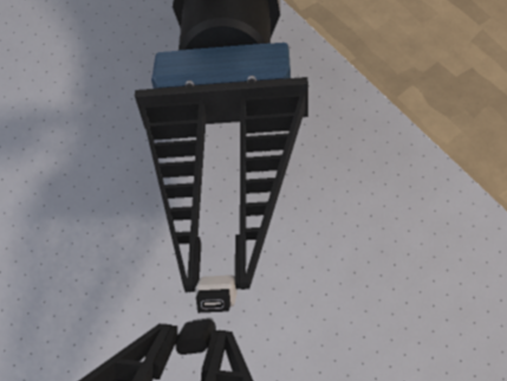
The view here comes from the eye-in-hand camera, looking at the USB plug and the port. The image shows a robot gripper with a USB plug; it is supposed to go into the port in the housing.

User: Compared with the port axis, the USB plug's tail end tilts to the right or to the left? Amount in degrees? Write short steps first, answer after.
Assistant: Leading end at [202, 321]
20 mm back along its center line: [194, 339]
If it were straight, that would be at [194, 345]
The difference has a component of 1.9 px to the left
At about 3.13 px/mm, that's 1.9 / 3.13 = 0.6 mm
Its tail end leans asin(0.6 / 20) = 2° that way, so its leading end points to the right
=> Left, 2 degrees
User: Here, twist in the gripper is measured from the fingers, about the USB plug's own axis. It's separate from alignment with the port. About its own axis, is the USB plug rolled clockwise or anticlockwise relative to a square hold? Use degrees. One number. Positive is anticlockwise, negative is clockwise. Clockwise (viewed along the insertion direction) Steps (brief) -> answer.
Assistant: Across its leading end, its midline runs from [191, 323] to [213, 320]
Square in the fingers, that would run from [191, 320] to [214, 322]
So it's rolled about 14° anticlockwise
=> 14
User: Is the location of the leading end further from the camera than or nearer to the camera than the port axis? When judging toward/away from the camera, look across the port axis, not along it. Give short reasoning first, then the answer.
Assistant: Leading end at [202, 321], port at [212, 304]
Gap along the axis ≈ 28.3 mm
Pushed straight in, it lands at [212, 295]
Its miss has a component of 8.4 px nearer to the camera
Scale that way ≈ 2.29 px/mm
Offset = 8.4 / 2.29 = 3.7 mm
=> Nearer
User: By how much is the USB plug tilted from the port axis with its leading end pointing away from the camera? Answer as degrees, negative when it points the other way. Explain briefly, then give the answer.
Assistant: Leading end at [202, 321]
20 mm back along its center line: [194, 339]
If it were straight, that would be at [194, 345]
The difference has a component of 4.9 px nearer to the camera
At about 2.81 px/mm, that's 4.9 / 2.81 = 1.7 mm
Its tail end leans asin(1.7 / 20) = 5° that way, so its leading end points further from the camera
=> 5
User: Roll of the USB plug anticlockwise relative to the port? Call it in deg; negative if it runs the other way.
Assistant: 4
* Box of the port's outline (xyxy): [201, 300, 223, 308]
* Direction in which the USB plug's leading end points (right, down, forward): [0.03, -0.28, 0.96]
